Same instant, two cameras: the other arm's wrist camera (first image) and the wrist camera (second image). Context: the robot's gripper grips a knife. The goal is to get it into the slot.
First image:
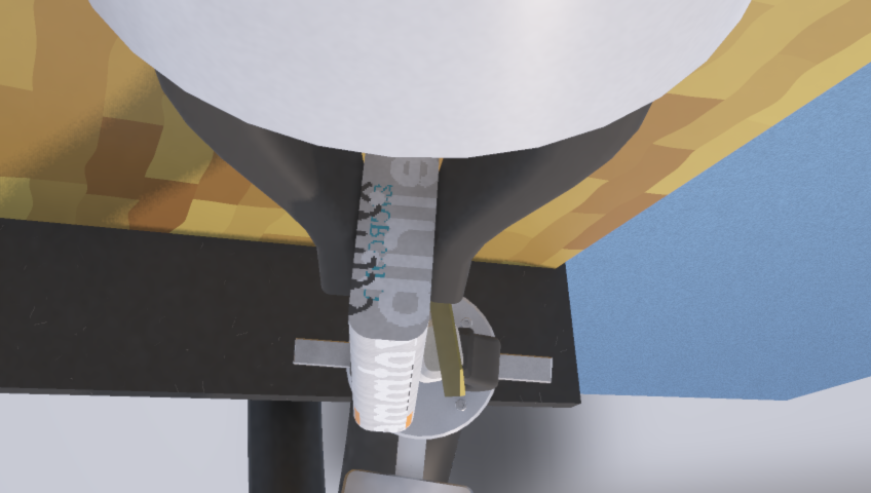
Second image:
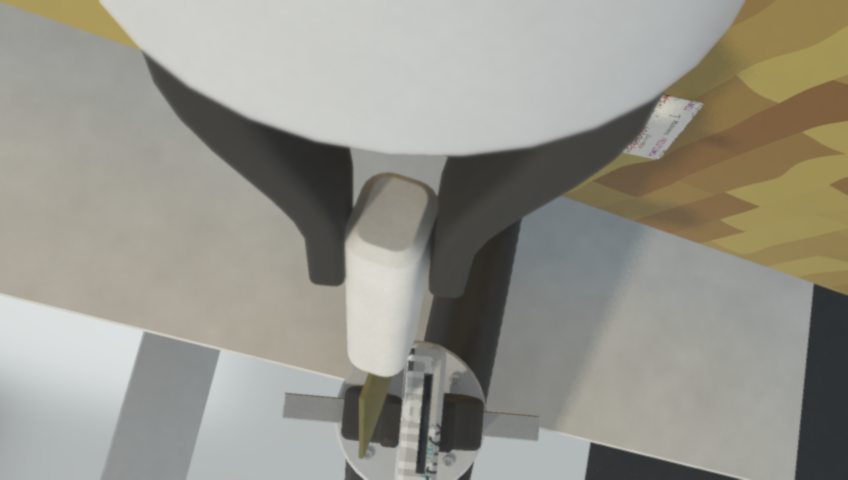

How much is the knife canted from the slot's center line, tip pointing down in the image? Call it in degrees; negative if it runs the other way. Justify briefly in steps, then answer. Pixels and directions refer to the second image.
Tip at (376, 419)
50 mm back along its center line: (381, 365)
If it were straight, that would be at (374, 425)
The difference has a component of 60.7 px up in the image
At about 4.3 px/mm, that's 60.7 / 4.3 = 14.1 mm
Its rear end leans asin(14.1 / 50) = 16° that way, so its tip points down in the image
=> 16
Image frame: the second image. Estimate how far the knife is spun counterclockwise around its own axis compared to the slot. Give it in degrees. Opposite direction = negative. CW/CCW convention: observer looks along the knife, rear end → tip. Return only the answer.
-14
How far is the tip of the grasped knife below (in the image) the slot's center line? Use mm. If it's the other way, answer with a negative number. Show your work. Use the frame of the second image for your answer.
Tip at (376, 419), slot at (424, 423)
Gap along the axis ≈ 8.0 mm
Pushed straight in, it lands at (377, 418)
Its miss has a component of 5.0 px up in the image
Scale that way ≈ 3.43 px/mm
Offset = 5.0 / 3.43 = 1.5 mm
=> -1.5
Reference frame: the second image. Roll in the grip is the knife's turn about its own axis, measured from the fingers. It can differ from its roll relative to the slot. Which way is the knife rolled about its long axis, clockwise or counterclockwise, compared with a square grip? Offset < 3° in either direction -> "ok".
clockwise
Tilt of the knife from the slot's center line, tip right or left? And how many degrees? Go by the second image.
left, 2°
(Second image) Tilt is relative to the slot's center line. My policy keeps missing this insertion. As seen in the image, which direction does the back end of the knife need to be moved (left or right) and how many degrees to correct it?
Left, 2 degrees
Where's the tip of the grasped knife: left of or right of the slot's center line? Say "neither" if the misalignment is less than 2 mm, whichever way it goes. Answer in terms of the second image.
left
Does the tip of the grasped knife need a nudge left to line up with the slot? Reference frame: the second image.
no
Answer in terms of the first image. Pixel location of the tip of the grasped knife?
(454, 330)
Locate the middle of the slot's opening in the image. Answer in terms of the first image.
(388, 311)
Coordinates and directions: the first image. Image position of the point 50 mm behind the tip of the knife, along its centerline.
(441, 344)
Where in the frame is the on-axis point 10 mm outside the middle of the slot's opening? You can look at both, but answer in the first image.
(387, 329)
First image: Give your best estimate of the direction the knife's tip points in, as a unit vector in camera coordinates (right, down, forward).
[0.05, -0.16, -0.99]
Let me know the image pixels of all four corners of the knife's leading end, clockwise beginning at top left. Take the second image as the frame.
(385, 392), (387, 393), (368, 446), (366, 445)
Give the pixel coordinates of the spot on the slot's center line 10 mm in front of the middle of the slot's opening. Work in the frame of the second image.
(426, 424)
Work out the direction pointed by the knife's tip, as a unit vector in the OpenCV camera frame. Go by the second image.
[-0.07, 0.44, 0.90]
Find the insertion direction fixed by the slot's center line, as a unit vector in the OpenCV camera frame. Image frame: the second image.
[-0.04, 0.17, 0.99]
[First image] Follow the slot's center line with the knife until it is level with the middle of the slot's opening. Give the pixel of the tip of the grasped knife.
(457, 316)
